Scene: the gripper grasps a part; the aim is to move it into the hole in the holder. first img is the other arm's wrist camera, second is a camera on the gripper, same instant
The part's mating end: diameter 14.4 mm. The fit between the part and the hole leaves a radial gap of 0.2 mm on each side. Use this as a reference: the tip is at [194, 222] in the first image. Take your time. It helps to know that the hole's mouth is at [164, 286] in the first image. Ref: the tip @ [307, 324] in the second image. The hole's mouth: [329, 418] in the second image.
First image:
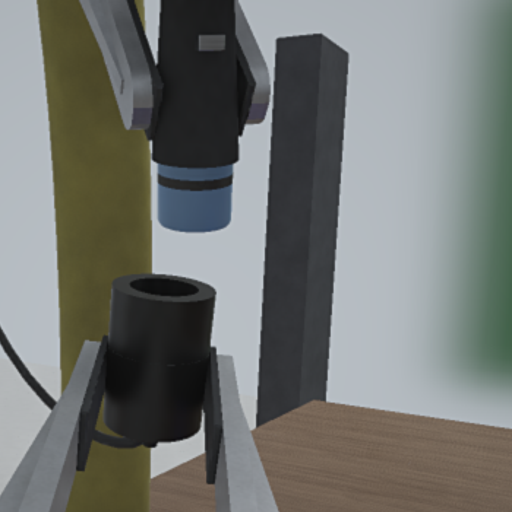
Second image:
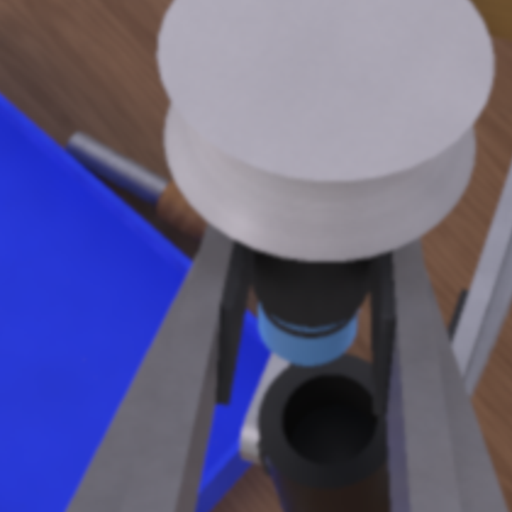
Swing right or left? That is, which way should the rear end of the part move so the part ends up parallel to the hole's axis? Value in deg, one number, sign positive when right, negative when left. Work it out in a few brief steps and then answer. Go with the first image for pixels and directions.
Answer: Tip at [194, 222]
30 mm back along its center line: [196, 58]
If it were straight, that would be at [210, 58]
The difference has a component of 14.2 px left
At about 5.56 px/mm, that's 14.2 / 5.56 = 2.6 mm
Its rear end leans asin(2.6 / 30) = 5° that way, so its tip points right
Answer: 5
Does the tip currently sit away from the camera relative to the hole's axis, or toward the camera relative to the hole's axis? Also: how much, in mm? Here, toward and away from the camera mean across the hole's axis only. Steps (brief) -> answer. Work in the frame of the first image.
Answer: The first image: tip at [194, 222], hole at [164, 286]
The second image: tip at [307, 324], hole at [329, 418]
Let g be the gap along the axis, d the offset away from the first image's camera, and s the offset to the right in the first image
s ≈ 4.8 mm
In the first image it looks 13.1 mm out along the axis: 0.97 g + 0.25 d = 13.1
In the second image it looks 13.8 mm out along the axis: 0.38 g - 0.8 d + 0.46 s = 13.8
Solving: g = 15.4 mm, d = -7.2 mm
Answer: toward, 7.2 mm
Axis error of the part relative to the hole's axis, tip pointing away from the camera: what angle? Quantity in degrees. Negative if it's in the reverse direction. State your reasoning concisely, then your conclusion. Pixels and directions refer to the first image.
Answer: If it were straight, the part would be seen about 80° from end-on
It's seen about 73° from end-on
Its rear end leans 80 - 73 = 7° toward the camera, so its tip points away from the camera
Answer: 7
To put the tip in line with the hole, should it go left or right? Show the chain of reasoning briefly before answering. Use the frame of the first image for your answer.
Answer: Tip at [194, 222], hole at [164, 286]
Gap along the axis ≈ 15.4 mm
Pushed straight in, it lands at [186, 297]
Its miss has a component of 23.2 px right
Scale that way ≈ 4.84 px/mm
Offset = 23.2 / 4.84 = 4.8 mm
Answer: left
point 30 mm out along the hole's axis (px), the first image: [177, 140]
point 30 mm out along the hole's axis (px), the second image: [313, 331]
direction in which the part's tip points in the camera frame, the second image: [-0.08, 0.62, 0.78]
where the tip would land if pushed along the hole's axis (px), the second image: [316, 368]
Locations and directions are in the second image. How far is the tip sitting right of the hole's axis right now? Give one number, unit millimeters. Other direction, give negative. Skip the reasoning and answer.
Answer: -0.6
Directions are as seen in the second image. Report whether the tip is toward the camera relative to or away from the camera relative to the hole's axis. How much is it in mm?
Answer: away, 8.5 mm
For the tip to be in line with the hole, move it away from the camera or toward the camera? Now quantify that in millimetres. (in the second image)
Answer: toward, 8.5 mm
